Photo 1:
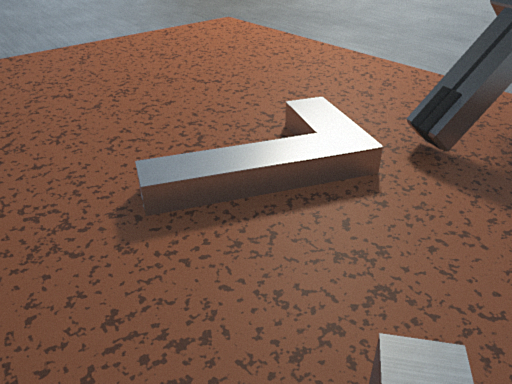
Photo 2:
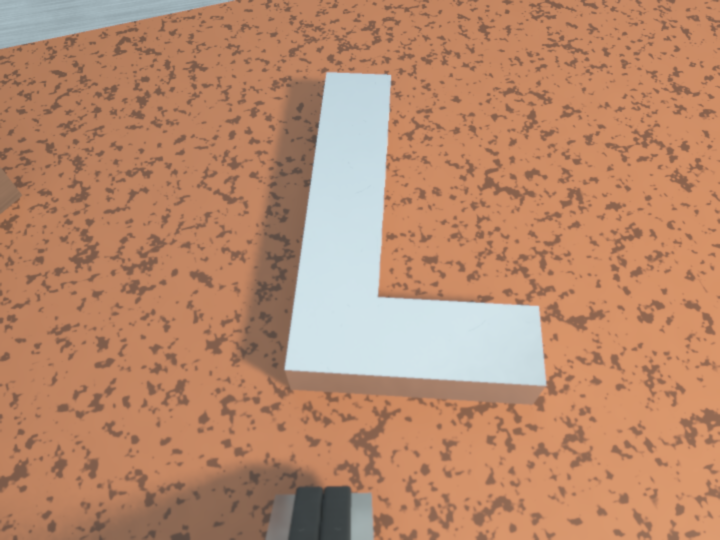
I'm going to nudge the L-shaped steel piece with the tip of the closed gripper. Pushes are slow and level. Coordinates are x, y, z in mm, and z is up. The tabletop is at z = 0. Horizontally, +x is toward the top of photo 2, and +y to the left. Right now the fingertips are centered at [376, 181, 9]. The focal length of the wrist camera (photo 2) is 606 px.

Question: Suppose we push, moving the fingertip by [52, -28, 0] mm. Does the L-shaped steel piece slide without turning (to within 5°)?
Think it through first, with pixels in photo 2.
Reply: The push goes from [324, 520] to [423, 336].
In photo 2, it goes mostly up.
The center of mass is at [374, 249].
The push's line passes right of the center of mass.
Pushing up, right of the center of mass, turns it counterclockwise.
Answer: No
